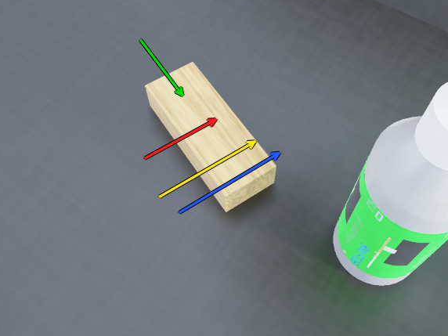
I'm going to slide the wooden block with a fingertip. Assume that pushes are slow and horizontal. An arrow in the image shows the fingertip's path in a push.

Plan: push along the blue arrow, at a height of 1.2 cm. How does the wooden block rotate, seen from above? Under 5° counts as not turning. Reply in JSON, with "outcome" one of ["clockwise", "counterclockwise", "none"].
{"outcome": "counterclockwise"}

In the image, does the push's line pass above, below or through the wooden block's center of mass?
Below it

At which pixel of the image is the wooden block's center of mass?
(208, 133)

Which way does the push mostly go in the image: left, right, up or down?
right

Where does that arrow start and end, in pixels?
From (179, 212) to (278, 153)
